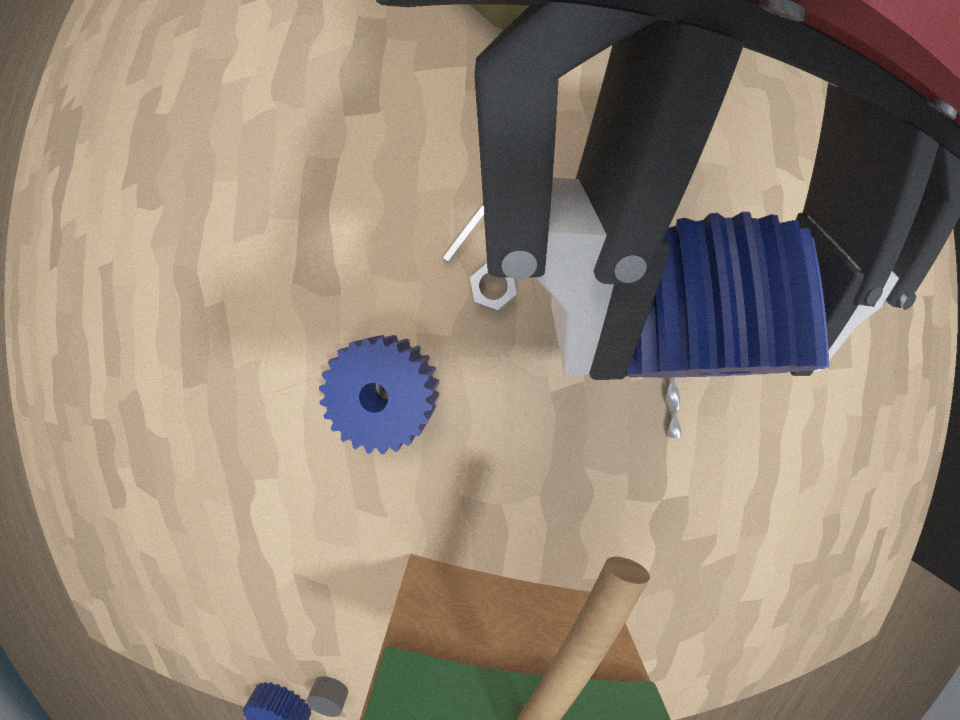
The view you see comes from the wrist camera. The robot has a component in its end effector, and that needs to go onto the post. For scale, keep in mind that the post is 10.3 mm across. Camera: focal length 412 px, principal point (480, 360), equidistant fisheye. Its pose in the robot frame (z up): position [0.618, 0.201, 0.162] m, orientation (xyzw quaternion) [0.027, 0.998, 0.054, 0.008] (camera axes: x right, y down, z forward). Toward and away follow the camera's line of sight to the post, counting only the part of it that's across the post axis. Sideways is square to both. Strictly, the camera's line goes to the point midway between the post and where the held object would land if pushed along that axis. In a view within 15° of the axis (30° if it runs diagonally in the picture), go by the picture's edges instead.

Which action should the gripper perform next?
Swing the component's back end 19° right, pivoting on its leading end. Move the component 3.6 mm left and 2.5 mm to the near side. Then push it straight on.

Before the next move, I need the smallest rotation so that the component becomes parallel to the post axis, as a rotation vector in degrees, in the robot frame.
[-10, 4, -16]

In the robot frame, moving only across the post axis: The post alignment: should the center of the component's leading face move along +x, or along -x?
+x
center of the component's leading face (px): (724, 373)
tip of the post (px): (627, 569)
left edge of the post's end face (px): (606, 560)
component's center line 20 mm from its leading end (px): (717, 272)
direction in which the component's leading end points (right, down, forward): [0.00, 1.00, -0.08]
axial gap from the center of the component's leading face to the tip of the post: 44.1 mm
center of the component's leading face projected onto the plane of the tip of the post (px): (645, 571)
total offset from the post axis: 4.4 mm
